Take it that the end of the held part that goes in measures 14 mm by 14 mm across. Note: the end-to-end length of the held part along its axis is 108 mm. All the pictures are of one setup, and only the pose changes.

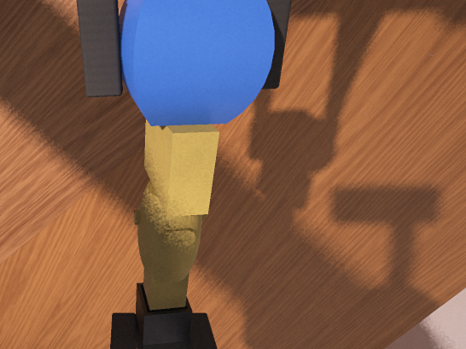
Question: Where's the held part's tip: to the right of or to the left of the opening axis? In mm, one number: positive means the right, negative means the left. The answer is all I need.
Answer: 0.1
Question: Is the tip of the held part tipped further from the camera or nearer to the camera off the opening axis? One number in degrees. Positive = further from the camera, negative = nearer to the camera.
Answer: 0
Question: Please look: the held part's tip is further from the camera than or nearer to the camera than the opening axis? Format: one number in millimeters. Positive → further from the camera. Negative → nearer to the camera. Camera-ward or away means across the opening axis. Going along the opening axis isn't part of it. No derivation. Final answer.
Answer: -0.2

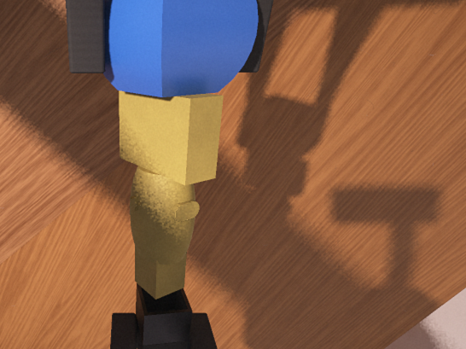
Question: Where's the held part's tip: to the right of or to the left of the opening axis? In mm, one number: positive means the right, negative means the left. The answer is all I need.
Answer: -2.0
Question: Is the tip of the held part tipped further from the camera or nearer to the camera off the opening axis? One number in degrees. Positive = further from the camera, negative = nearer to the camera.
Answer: -6
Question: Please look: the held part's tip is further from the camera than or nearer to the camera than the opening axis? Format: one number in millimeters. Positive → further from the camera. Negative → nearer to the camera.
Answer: 0.9

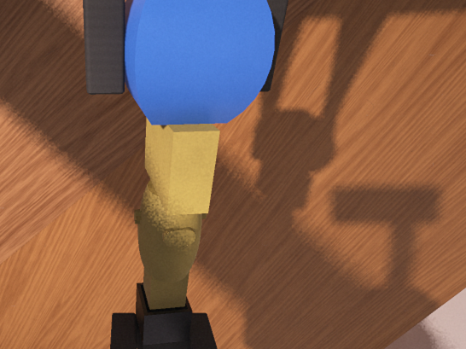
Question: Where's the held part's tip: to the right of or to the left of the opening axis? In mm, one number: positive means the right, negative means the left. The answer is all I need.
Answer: 0.0
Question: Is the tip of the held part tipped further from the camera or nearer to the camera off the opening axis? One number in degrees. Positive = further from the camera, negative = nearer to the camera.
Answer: 0
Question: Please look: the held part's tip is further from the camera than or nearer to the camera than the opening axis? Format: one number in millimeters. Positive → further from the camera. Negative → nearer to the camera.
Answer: 0.0

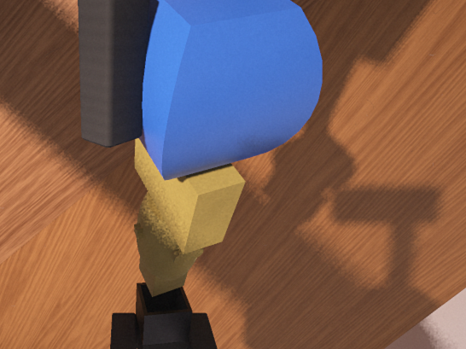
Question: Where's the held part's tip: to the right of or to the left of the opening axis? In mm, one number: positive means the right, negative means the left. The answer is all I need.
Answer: -1.6
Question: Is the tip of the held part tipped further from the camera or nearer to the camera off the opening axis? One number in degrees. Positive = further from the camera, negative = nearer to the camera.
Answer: 21
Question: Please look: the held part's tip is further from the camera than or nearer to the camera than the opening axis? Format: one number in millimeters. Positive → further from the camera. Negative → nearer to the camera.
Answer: 7.1

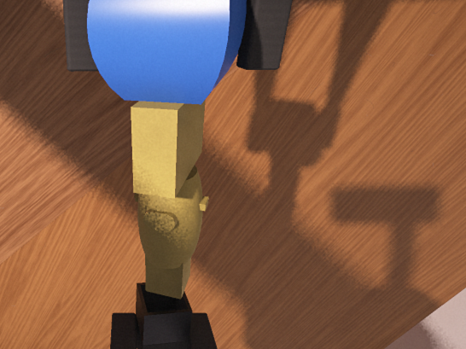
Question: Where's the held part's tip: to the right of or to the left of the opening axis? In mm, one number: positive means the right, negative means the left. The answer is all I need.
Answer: 1.5
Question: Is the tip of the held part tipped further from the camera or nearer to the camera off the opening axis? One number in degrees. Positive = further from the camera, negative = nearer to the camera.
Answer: 1
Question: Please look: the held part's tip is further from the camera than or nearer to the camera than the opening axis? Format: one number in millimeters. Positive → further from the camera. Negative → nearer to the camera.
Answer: 0.5

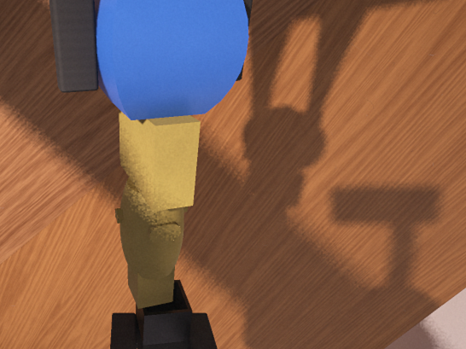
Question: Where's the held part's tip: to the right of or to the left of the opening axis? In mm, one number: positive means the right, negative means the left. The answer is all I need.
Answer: -5.5
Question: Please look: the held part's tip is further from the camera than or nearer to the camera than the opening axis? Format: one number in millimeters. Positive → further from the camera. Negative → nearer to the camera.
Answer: -1.4

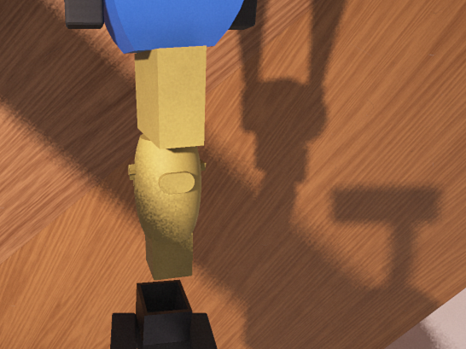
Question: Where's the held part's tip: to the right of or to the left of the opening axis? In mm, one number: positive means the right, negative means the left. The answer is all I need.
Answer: 1.0
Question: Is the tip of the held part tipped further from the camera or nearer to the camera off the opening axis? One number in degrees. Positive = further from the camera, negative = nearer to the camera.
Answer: -7
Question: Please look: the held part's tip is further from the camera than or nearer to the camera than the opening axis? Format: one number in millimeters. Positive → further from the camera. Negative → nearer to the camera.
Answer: -4.2
